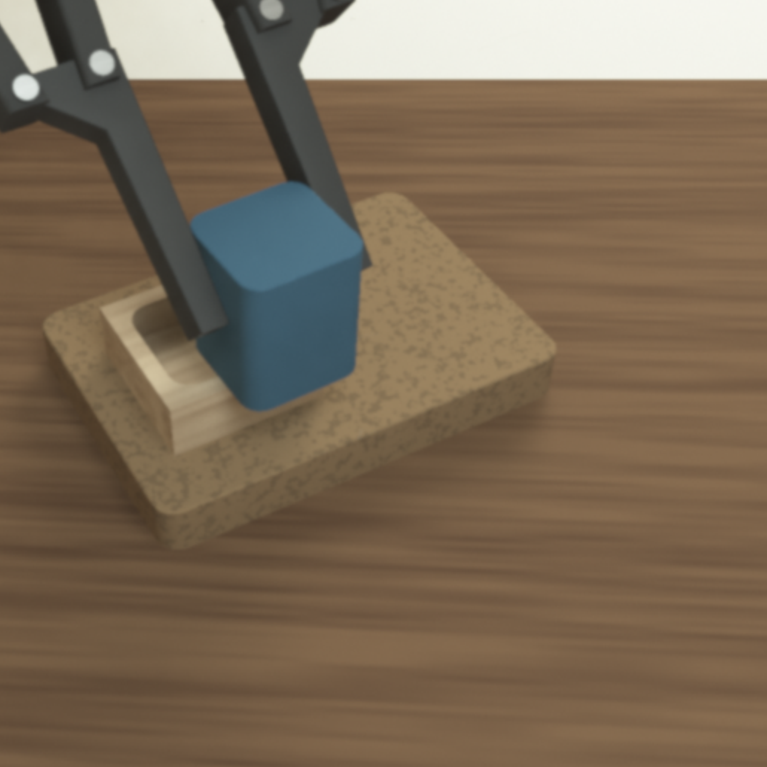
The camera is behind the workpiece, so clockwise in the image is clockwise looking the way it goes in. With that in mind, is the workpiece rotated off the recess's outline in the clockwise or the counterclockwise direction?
It's rotated off in the counterclockwise direction.

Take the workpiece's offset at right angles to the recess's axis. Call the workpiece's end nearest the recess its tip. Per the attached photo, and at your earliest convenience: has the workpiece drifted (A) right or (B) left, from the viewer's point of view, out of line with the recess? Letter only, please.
A

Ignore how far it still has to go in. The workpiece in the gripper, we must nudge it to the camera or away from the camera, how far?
Away from the camera, 9.0 mm.
